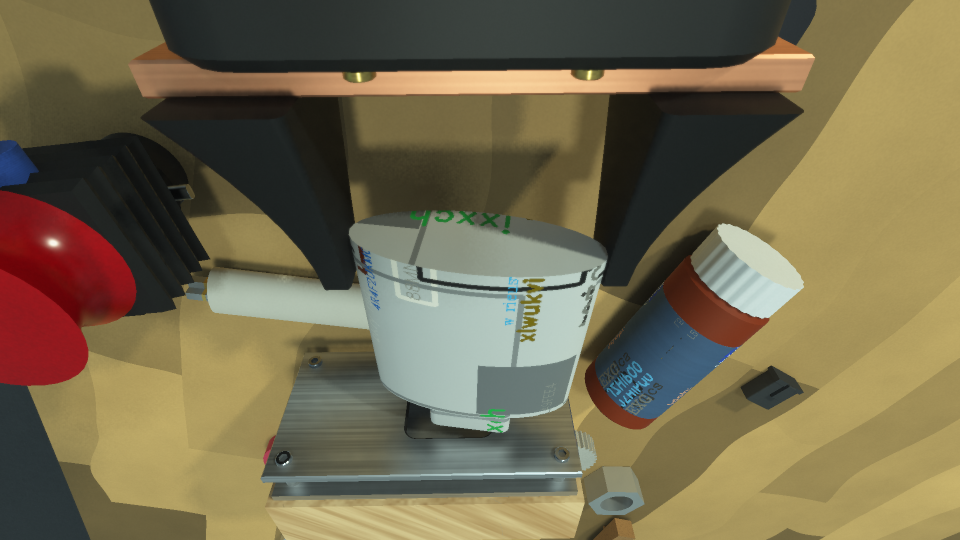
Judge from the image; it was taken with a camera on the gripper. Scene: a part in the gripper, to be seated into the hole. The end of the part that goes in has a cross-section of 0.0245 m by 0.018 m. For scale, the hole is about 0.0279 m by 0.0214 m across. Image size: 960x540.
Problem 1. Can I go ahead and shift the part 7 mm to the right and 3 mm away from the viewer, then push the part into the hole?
Not yet. That move goes the wrong way. Swing the part's rear end 4° away from the viewer, pivoting on its tip. Twist it 8° anticlockwise, as seen from its rear end. Move the part 7 mm to the left and 3 mm away from the viewer. Then push it straight in.

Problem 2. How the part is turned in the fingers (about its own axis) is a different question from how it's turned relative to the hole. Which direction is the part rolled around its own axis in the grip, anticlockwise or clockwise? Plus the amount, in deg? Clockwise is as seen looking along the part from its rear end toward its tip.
clockwise, 8°

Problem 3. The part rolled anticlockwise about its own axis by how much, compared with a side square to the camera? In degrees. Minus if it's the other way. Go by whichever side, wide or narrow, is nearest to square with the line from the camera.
-6

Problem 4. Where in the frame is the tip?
(472, 404)

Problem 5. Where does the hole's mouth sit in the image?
(449, 407)

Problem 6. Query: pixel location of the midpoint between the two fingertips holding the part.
(476, 271)

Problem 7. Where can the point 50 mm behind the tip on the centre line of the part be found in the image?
(475, 299)

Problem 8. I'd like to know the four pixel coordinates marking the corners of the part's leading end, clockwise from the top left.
(441, 377), (510, 385), (506, 433), (431, 424)

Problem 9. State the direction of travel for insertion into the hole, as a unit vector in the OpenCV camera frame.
[0.00, 0.77, 0.64]

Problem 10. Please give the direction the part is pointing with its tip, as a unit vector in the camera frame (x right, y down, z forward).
[-0.02, 0.72, 0.69]

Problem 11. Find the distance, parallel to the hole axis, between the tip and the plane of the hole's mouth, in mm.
5 mm

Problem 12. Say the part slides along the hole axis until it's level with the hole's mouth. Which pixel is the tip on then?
(472, 413)

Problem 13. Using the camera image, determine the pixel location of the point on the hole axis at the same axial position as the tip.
(449, 399)
